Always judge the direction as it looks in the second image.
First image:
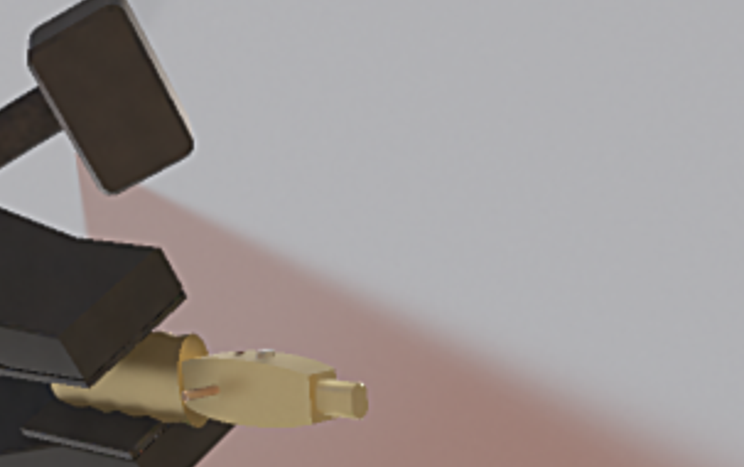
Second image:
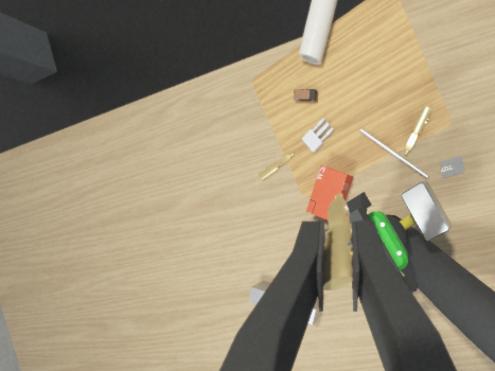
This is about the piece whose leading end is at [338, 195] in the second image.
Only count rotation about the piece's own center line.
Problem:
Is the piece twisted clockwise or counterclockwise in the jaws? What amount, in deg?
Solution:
counterclockwise, 29°
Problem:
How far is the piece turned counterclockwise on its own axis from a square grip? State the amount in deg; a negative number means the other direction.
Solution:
29
